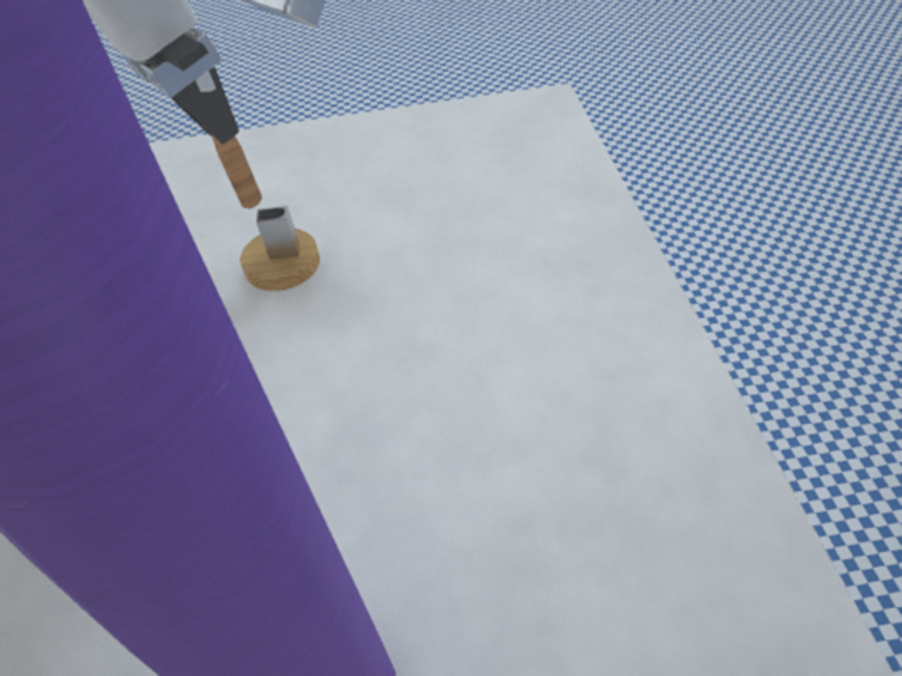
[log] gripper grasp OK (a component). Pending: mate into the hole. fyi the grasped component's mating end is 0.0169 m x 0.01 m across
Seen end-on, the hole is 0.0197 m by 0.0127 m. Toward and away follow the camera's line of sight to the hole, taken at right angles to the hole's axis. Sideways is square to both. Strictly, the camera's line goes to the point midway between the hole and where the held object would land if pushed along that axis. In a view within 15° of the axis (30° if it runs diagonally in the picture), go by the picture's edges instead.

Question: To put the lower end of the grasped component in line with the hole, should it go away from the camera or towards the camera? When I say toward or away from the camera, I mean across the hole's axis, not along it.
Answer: Towards

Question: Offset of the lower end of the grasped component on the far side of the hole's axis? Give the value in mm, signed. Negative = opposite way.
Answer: 12.9

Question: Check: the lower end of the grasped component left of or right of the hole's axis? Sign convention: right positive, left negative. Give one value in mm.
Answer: -10.4

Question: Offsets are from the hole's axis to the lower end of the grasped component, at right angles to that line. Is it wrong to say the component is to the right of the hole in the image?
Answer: Yes

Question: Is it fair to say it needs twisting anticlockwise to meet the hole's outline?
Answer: No

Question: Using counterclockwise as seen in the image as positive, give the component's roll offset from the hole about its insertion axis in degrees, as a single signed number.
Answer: 33.7

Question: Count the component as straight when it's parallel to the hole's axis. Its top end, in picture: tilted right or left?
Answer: left

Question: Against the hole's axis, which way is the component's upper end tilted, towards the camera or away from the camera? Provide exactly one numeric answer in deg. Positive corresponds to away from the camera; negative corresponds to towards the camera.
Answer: -11.6

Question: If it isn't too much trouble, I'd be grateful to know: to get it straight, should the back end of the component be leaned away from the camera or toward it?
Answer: Away
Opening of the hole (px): (271, 213)
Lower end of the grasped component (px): (253, 204)
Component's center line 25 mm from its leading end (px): (243, 180)
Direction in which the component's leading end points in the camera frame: [0.03, 0.49, 0.87]
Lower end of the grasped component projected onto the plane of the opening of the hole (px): (254, 207)
